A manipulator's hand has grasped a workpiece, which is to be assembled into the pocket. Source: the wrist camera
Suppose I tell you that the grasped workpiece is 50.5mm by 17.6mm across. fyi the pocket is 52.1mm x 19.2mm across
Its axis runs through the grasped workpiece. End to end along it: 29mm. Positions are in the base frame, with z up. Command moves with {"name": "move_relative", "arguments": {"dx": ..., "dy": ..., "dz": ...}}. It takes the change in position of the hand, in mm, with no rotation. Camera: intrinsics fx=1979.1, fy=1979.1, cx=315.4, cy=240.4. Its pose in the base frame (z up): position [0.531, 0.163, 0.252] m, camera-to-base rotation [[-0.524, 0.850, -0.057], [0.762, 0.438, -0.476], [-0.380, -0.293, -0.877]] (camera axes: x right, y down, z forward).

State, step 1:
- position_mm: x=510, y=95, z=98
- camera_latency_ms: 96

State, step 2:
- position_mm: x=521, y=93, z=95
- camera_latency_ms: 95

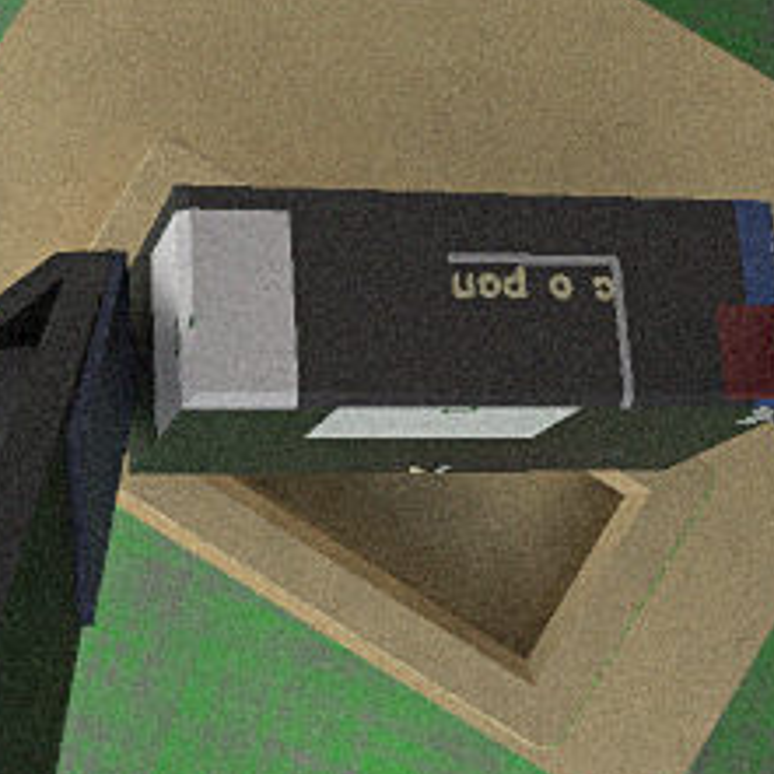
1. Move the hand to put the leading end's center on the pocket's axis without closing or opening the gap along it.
{"name": "move_relative", "arguments": {"dx": 7, "dy": 0, "dz": 0}}
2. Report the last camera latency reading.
95 ms
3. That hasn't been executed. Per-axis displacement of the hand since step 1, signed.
x=11, y=-2, z=-3
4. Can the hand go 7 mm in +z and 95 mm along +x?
{"name": "move_relative", "arguments": {"dx": 95, "dy": 0, "dz": 7}}
